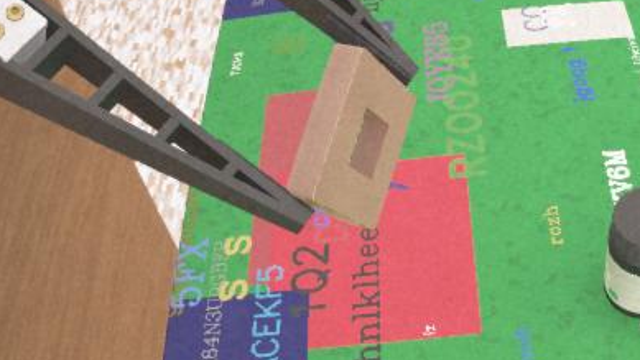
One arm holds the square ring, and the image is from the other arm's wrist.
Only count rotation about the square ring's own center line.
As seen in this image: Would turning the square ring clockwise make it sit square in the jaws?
yes
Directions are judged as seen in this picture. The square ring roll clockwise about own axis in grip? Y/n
no
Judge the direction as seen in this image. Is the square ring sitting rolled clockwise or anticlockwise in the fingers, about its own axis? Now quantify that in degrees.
anticlockwise, 29.5 deg
